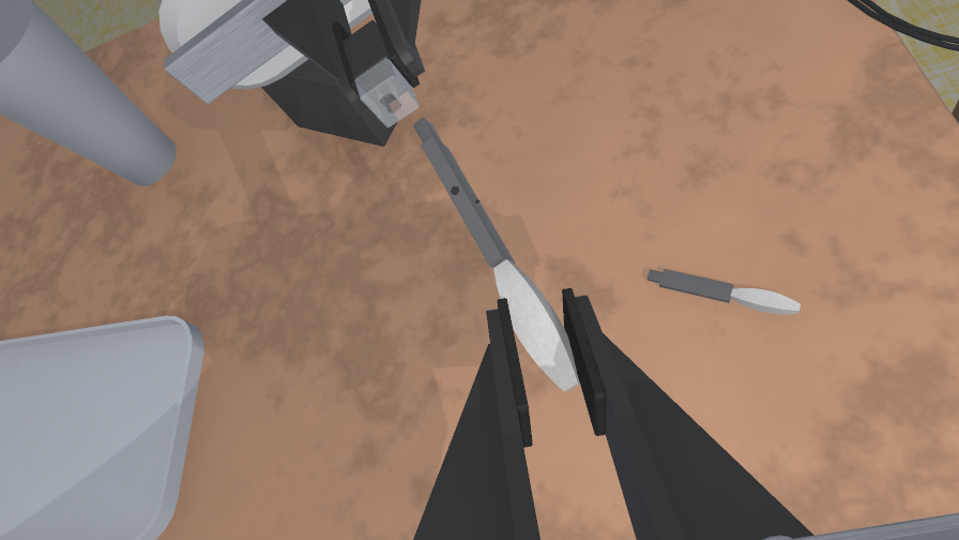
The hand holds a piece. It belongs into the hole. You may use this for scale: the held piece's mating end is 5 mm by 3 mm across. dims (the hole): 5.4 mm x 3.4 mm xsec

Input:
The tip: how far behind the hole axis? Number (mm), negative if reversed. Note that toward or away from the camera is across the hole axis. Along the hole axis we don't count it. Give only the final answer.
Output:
-1.6
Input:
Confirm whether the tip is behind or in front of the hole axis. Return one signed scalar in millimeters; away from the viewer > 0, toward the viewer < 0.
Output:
-1.6
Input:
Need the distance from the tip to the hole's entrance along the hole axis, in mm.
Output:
12.3 mm
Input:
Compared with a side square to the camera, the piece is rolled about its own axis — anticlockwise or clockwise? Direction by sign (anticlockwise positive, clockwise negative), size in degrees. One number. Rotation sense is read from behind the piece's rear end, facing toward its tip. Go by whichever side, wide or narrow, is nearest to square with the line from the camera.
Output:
13
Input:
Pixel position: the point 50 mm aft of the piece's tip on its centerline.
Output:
(535, 321)
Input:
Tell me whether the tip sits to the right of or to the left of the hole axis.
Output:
right
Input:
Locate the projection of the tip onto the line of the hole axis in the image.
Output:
(402, 137)
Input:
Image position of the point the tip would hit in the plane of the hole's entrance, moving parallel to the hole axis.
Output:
(409, 90)
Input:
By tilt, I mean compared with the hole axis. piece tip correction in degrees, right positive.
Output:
8
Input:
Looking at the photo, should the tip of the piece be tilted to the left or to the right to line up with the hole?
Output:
To the right.
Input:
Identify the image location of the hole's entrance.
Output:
(390, 103)
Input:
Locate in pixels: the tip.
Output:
(422, 124)
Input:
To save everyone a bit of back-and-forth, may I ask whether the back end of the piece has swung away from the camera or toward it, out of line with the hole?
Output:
Away
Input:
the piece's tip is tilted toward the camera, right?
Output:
yes
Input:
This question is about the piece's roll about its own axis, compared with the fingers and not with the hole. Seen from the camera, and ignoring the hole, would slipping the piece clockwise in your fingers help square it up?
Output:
Yes
